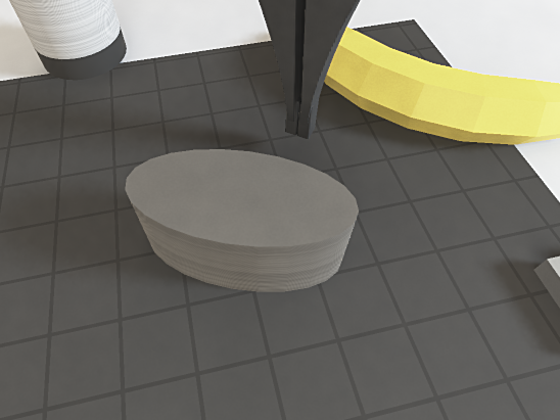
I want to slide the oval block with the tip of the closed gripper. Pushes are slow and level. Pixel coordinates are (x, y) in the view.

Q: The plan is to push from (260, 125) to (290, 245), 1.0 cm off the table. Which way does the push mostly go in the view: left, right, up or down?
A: down

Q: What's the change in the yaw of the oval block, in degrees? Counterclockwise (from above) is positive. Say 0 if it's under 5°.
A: -39
